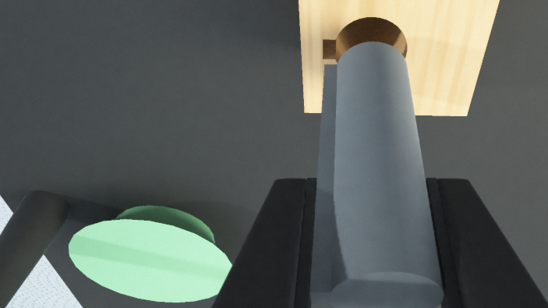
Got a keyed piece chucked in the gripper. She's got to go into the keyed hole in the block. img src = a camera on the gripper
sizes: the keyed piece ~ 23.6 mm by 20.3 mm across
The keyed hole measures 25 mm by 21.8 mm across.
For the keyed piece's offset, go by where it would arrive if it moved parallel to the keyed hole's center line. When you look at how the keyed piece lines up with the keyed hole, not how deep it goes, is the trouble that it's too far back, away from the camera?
Yes
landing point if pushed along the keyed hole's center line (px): (370, 57)
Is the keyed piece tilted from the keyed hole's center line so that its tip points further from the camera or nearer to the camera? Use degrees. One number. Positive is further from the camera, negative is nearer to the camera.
-2
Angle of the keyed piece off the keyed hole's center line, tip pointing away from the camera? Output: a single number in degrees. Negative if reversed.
-2
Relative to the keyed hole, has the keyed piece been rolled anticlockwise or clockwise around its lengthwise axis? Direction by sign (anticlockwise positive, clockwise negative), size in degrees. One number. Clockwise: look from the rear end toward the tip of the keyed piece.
2
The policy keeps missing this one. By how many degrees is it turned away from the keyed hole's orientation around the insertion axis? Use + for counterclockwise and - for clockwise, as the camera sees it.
2°
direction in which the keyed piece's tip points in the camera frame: [0.00, -0.71, 0.71]
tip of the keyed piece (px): (371, 71)
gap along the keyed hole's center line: 7.7 mm
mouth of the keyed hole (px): (370, 50)
